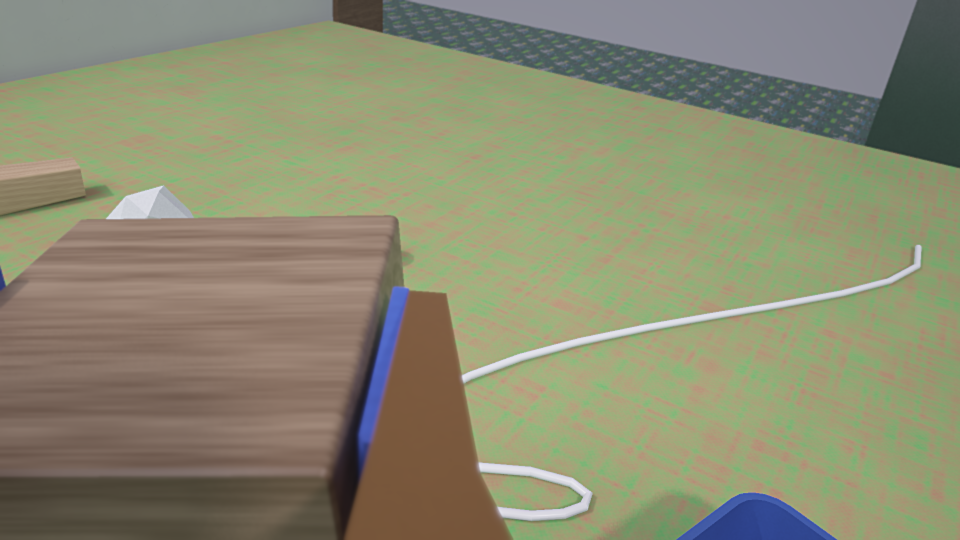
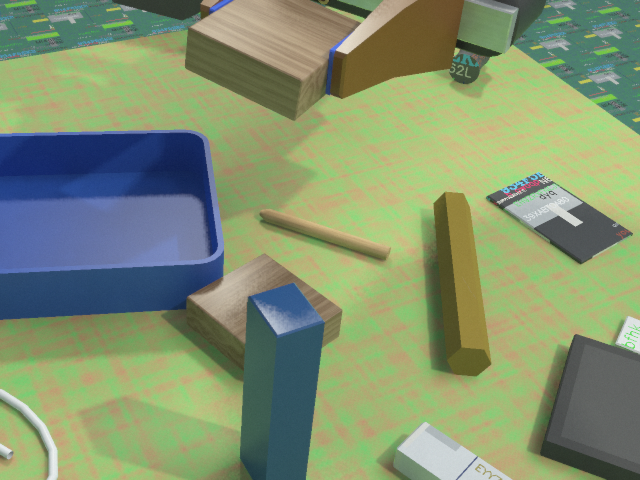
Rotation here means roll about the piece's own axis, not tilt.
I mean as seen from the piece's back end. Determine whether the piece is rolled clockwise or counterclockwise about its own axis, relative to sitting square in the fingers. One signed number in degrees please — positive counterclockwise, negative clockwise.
+6
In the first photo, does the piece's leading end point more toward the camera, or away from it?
away
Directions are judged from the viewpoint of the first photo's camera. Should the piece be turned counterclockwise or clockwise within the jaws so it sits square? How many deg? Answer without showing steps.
clockwise, 6°
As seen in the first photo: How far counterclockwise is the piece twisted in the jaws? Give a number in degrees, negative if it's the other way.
+6
